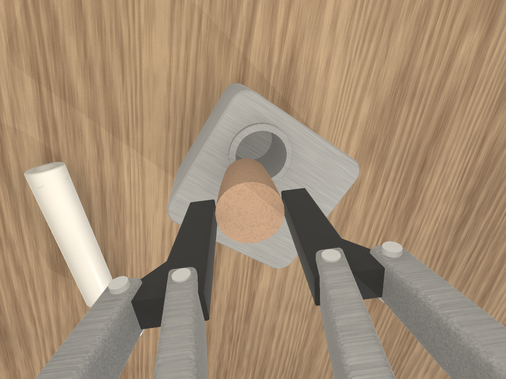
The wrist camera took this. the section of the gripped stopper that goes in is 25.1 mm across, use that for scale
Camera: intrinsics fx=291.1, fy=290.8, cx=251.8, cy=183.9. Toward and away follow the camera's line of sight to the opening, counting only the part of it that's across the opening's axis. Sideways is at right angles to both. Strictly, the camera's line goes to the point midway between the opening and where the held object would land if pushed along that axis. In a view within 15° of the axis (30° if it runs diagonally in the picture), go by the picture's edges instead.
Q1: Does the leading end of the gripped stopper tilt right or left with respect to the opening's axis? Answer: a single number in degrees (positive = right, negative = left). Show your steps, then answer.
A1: Leading end at (245, 179)
30 mm back along its center line: (249, 207)
If it were straight, that would be at (255, 206)
The difference has a component of 5.6 px left
At about 2.5 px/mm, that's 5.6 / 2.5 = 2.2 mm
Its rear end leans asin(2.2 / 30) = 4° that way, so its leading end points right
Answer: 4
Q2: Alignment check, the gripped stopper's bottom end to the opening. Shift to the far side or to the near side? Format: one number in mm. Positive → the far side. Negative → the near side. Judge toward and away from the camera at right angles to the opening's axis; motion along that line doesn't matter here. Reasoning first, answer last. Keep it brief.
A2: Leading end at (245, 179), opening at (261, 156)
Gap along the axis ≈ 1.8 mm
Pushed straight in, it lands at (245, 177)
Its miss has a component of 12.8 px to the far side
Scale that way ≈ 1.89 px/mm
Offset = 12.8 / 1.89 = 6.8 mm
Answer: -6.8
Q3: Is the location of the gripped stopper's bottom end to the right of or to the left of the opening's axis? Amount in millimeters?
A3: Left, 11.5 mm
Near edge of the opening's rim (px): (251, 133)
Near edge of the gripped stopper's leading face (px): (236, 160)
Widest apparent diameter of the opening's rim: 52 px
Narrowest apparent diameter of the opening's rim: 49 px
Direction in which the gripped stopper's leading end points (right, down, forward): [-0.07, -0.39, 0.92]
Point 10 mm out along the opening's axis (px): (265, 162)
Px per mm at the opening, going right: 2.0
